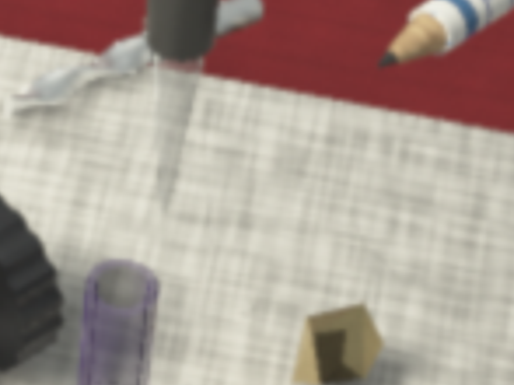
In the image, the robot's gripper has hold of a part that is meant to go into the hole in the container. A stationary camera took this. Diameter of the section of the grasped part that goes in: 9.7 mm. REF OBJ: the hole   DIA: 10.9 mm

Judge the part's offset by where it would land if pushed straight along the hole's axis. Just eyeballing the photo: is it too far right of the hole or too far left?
It's too far right.

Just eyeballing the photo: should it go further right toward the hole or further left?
It should go further left.

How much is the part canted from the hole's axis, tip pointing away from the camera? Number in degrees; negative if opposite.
0
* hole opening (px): (122, 286)
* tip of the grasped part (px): (163, 208)
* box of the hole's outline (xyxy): [95, 265, 149, 308]
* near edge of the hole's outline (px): (120, 307)
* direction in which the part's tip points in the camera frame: [0.11, 0.64, 0.76]
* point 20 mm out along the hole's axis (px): (127, 225)
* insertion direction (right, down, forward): [0.11, 0.64, 0.76]
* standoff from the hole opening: 25 mm
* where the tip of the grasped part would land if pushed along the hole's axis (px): (155, 286)
